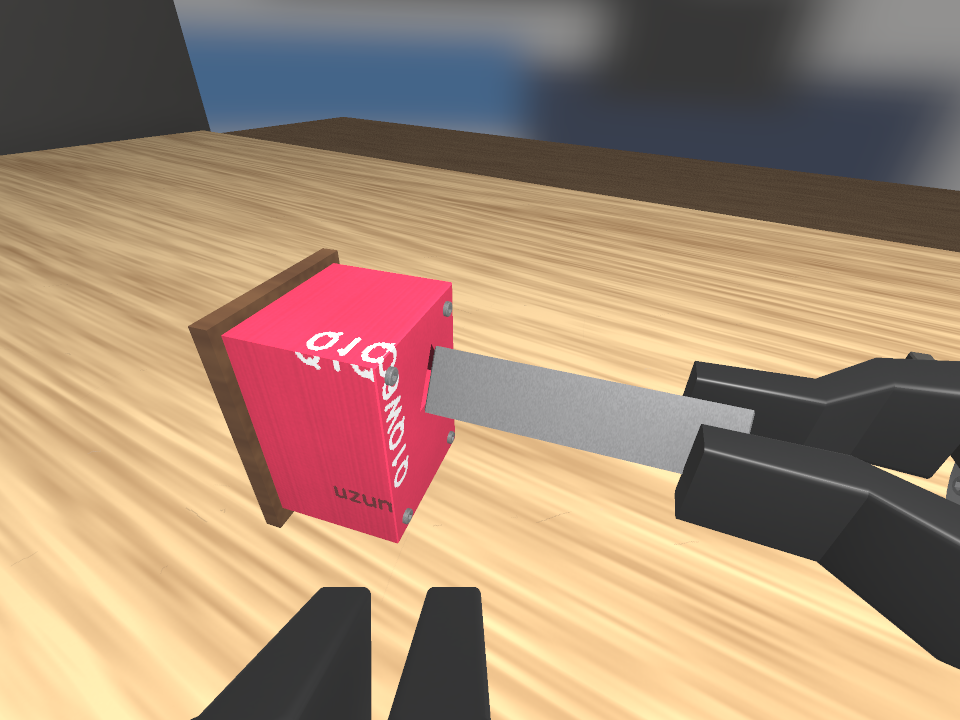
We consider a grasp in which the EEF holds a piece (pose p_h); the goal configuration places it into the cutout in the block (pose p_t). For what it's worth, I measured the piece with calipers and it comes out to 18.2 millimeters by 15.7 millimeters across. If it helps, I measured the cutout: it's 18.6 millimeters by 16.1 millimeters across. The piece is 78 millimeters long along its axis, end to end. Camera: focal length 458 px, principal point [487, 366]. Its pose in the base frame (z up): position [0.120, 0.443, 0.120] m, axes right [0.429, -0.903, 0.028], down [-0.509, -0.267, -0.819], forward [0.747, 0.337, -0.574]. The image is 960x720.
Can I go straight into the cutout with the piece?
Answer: Yes. It's lined up and straight, so push it straight in.
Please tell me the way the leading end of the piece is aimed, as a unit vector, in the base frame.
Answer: [-0.13, 0.99, 0.00]
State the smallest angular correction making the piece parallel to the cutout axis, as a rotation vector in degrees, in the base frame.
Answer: [0, 0, 0]
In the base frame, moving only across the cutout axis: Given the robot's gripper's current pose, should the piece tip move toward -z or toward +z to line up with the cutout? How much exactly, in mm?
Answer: +z, 0.1 mm
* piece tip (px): [436, 377]
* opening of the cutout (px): [432, 376]
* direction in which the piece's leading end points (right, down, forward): [-0.95, -0.20, 0.23]
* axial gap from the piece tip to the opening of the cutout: 0.9 mm
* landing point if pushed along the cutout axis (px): [433, 376]
